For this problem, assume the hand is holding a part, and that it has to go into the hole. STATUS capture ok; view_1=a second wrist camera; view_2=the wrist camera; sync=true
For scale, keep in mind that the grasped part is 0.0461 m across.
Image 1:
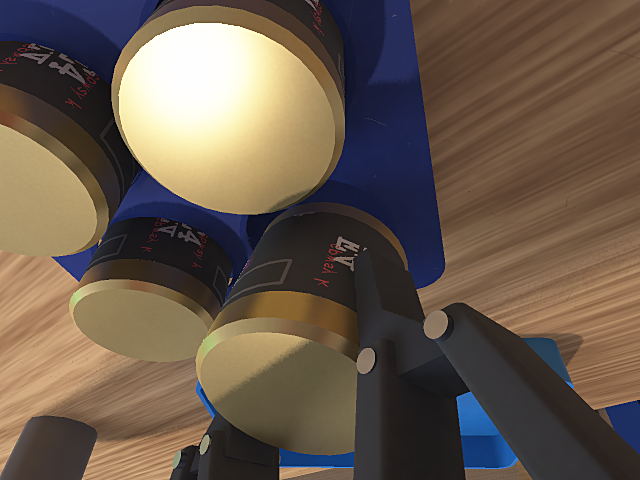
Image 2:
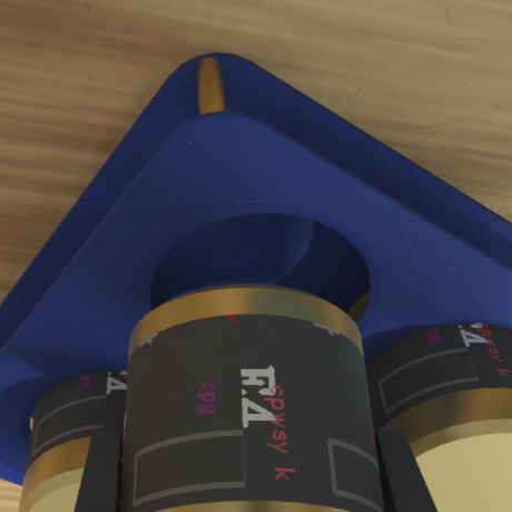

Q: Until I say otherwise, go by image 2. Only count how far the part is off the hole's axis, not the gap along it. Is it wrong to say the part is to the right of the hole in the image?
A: Yes

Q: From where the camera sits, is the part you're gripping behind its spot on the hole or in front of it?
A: In front

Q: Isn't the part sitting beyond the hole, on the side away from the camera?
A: No

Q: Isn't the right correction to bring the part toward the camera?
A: No

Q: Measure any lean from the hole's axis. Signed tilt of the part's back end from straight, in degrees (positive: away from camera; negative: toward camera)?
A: +14°

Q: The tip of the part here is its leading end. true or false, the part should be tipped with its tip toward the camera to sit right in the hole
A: false

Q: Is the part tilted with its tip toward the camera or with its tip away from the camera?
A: It's tilted 14° with its tip toward the camera.

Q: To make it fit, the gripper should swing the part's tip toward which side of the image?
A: Left

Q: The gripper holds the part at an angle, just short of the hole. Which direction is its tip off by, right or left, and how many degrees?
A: Right, 3 degrees
